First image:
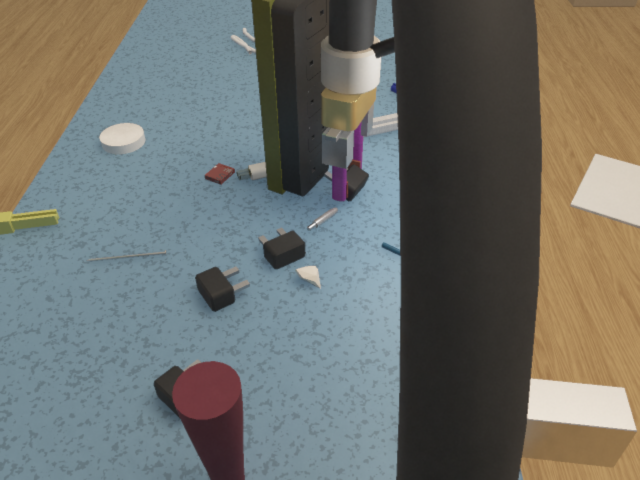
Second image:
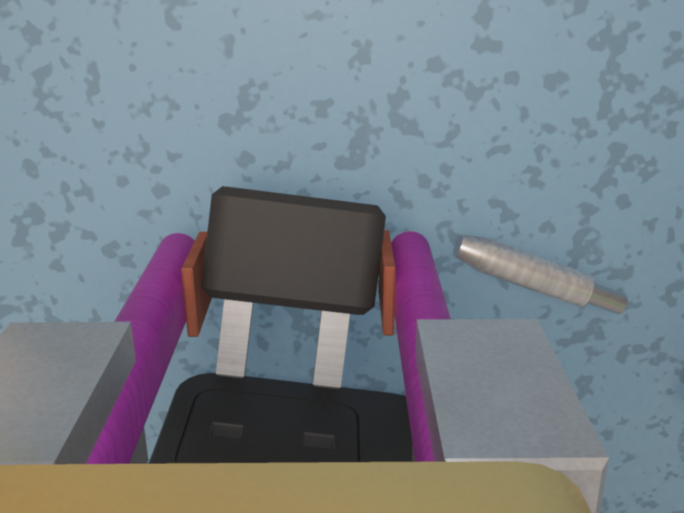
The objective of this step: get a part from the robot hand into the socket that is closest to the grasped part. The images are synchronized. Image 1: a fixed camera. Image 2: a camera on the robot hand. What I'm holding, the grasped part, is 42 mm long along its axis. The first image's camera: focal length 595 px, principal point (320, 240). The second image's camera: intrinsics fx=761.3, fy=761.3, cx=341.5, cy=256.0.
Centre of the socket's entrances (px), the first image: (318, 164)
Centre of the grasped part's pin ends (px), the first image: (330, 168)
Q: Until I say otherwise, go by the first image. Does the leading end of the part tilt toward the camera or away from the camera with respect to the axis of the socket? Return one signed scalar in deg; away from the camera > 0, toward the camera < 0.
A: -13.1
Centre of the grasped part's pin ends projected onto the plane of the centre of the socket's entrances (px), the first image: (318, 164)
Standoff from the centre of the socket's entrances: 15 mm
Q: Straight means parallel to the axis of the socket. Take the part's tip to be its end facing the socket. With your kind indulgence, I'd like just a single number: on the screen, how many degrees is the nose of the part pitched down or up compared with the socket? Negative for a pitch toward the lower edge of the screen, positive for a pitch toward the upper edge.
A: +15.3°
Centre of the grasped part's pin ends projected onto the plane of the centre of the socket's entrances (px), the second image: (272, 435)
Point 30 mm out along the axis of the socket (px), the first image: (341, 172)
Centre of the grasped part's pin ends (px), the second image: (278, 380)
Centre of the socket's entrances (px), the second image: (272, 435)
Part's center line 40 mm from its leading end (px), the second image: (299, 206)
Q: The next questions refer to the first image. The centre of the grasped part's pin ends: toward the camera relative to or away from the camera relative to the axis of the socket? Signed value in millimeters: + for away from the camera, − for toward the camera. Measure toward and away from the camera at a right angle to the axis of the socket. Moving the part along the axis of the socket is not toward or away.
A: 0
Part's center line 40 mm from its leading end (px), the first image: (358, 187)
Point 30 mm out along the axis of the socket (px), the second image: (285, 324)
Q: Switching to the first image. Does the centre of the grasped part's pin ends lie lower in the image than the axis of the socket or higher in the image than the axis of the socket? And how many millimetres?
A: 0 mm
